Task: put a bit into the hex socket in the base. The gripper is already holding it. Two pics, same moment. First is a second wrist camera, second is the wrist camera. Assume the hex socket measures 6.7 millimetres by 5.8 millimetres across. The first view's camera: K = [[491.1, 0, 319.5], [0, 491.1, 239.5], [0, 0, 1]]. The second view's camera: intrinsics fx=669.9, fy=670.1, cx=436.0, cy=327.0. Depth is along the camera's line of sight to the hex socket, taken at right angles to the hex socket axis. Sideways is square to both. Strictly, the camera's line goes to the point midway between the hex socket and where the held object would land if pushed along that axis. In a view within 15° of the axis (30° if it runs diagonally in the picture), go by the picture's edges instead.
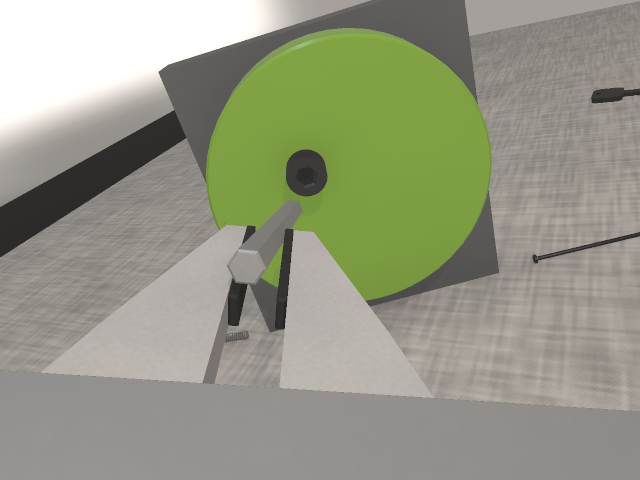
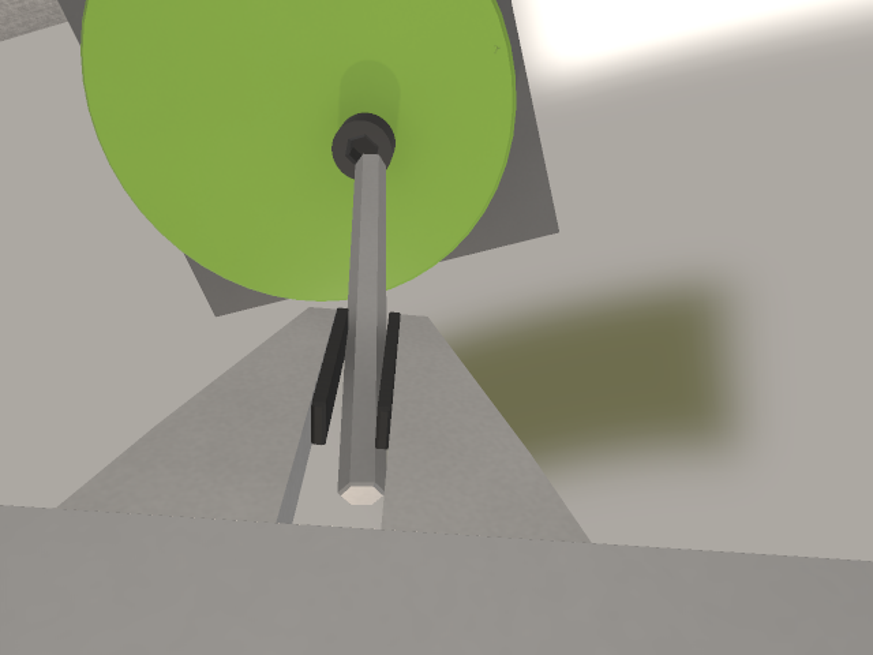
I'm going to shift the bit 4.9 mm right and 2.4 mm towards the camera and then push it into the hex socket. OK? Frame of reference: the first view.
Not yet. Tilt the bit's tail end 5° right and 18° away from the camera, pivoting on its tip. Turn it 21° counterclockwise, as seen from its tail end. Then make that move, and guide it straight in.
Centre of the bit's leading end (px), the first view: (292, 209)
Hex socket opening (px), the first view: (306, 177)
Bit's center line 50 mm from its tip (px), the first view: (269, 238)
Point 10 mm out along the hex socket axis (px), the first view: (307, 188)
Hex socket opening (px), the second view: (361, 151)
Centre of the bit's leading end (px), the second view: (370, 164)
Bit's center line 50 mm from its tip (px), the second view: (365, 347)
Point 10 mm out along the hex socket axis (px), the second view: (355, 163)
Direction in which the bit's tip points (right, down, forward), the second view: [-0.05, -0.73, 0.68]
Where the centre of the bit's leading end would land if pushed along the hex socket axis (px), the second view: (381, 140)
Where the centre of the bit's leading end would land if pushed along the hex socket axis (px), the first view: (292, 184)
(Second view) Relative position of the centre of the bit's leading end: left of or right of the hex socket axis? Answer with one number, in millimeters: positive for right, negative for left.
3.0
